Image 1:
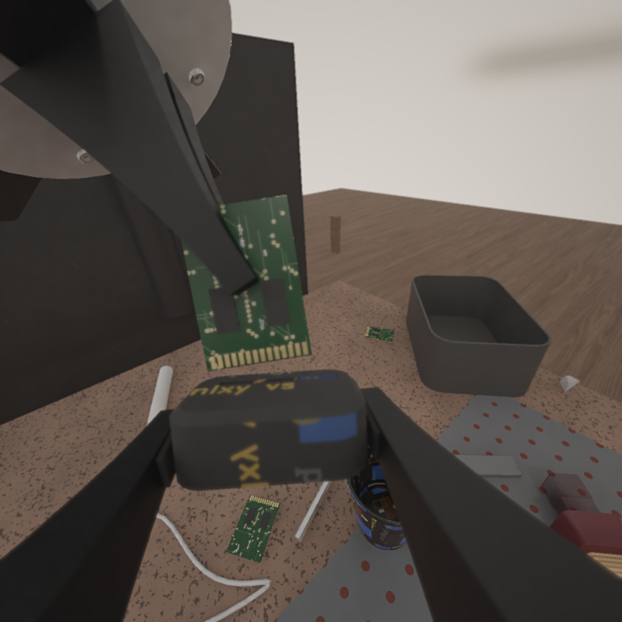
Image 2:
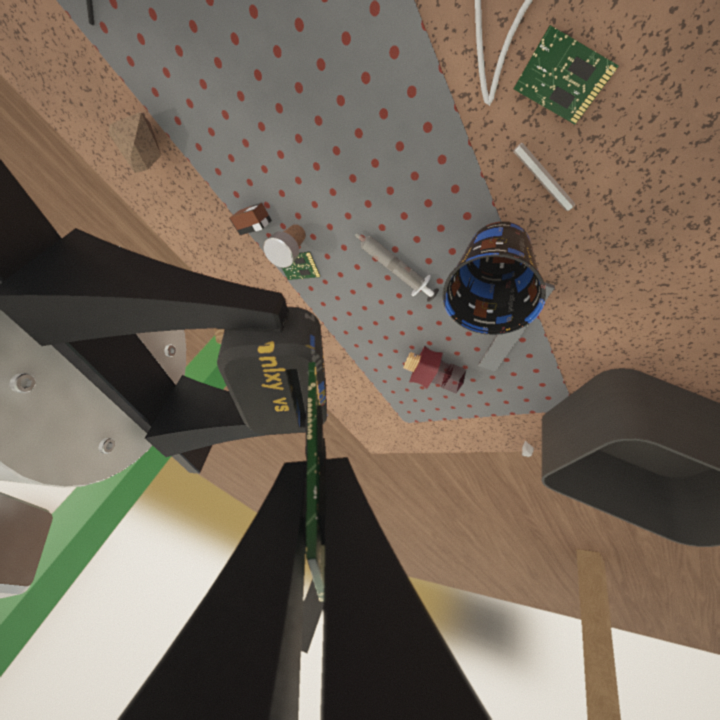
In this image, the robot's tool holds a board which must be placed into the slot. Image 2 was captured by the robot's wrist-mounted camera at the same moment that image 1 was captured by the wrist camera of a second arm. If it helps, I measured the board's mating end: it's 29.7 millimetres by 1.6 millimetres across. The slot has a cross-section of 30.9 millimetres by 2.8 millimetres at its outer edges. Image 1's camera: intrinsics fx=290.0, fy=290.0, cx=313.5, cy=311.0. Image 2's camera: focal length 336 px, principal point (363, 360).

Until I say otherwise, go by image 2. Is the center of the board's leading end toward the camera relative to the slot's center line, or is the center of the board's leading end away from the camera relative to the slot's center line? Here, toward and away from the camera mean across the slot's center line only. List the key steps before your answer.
Image 2: leading end at (316, 399), slot at (298, 402)
Image 1: leading end at (260, 362), slot at (279, 379)
Let g be the gap along the axis, d the offset away from image 2's camera, and s the offset to the right in image 2
s ≈ 5.1 mm
In image 2 it looks -0.8 mm out along the axis: 0.83 g + 0.55 d - 0.02 s = -0.8
In image 1 it looks -4.9 mm across the axis (right is positive): 0.98 d + 0.21 s = -4.9
Solving: g = 3.2 mm, d = -6.1 mm
Final answer: toward

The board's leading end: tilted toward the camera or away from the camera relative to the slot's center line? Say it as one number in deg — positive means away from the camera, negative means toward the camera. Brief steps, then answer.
If it were straight, the board would be seen about 56° from end-on
It's seen about 50° from end-on
Its back end leans 56 - 50 = 6° toward the camera, so its leading end points away from the camera
Final answer: 6

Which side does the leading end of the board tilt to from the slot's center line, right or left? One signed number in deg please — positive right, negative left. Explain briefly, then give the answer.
Leading end at (316, 399)
30 mm back along its center line: (317, 507)
If it were straight, that would be at (317, 512)
The difference has a component of 0.4 px left
At about 4.62 px/mm, that's 0.4 / 4.62 = 0.1 mm
Its back end leans asin(0.1 / 30) = 0° that way
Final answer: 0

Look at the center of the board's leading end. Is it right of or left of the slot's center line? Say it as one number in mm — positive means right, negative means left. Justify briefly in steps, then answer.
Leading end at (316, 399), slot at (298, 402)
Gap along the axis ≈ 3.3 mm
Pushed straight in, it lands at (316, 390)
Its miss has a component of 17.8 px right
Scale that way ≈ 3.48 px/mm
Offset = 17.8 / 3.48 = 5.1 mm
Final answer: 5.1
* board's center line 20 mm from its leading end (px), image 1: (247, 292)
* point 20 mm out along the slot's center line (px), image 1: (273, 304)
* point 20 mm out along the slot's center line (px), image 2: (296, 467)
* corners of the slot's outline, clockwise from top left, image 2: (286, 370), (297, 369), (308, 427), (299, 428)
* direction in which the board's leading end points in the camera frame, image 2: [-0.11, -0.69, 0.71]
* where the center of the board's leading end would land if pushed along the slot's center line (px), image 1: (261, 373)

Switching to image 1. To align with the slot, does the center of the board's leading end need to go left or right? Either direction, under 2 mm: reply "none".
right

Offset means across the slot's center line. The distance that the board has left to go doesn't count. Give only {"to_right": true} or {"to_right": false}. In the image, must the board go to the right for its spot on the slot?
{"to_right": true}
